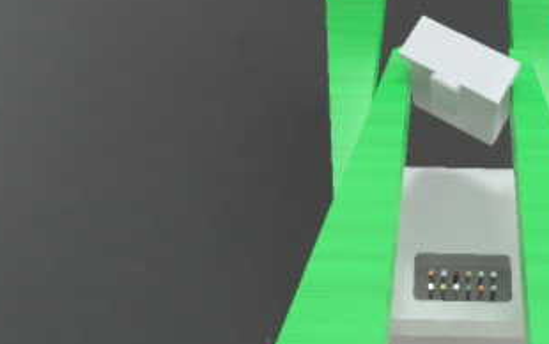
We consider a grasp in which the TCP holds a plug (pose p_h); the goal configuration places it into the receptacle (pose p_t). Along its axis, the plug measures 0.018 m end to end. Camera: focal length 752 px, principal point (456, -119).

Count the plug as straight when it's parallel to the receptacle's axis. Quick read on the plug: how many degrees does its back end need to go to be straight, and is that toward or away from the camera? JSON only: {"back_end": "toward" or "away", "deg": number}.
{"back_end": "away", "deg": 6}

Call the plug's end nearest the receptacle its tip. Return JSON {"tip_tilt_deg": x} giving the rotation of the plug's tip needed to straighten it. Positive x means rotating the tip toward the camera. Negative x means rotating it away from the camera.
{"tip_tilt_deg": 6}

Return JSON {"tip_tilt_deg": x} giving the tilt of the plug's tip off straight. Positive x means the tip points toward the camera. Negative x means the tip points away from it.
{"tip_tilt_deg": -6}

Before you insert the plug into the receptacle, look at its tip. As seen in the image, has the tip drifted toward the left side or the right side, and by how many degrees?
The right side, 2 degrees

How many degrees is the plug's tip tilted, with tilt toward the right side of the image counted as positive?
2°

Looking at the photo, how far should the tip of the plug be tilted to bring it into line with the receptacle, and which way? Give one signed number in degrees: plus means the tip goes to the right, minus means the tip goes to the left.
-2°

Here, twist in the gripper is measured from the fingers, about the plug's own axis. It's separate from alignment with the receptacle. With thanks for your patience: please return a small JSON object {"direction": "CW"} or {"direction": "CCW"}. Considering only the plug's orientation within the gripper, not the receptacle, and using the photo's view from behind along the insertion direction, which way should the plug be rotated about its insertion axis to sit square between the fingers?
{"direction": "CCW"}

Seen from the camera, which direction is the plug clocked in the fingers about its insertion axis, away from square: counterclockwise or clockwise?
clockwise

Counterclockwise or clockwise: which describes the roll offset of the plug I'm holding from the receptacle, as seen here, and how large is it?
Clockwise, 28°.

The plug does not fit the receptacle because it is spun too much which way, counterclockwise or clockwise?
clockwise

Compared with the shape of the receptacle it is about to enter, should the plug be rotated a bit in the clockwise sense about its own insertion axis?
No

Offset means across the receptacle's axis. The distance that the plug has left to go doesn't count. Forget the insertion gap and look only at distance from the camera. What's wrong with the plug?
Too far from the camera.

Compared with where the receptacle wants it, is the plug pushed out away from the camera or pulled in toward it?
Pushed out

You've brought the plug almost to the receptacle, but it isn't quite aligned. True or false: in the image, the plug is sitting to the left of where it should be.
True

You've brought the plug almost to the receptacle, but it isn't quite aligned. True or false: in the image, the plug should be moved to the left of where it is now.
False
